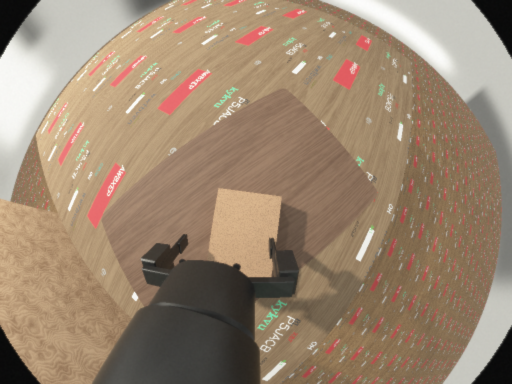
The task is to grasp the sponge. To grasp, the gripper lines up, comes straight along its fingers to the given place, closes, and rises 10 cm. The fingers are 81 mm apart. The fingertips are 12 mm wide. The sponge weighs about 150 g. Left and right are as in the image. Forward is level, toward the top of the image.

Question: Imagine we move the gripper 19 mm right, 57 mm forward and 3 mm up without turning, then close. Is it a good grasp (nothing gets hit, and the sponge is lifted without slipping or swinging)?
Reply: No.

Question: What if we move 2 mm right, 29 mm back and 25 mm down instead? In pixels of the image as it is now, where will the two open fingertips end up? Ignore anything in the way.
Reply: (197, 263) and (269, 267)

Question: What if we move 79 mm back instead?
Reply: (190, 310) and (268, 316)
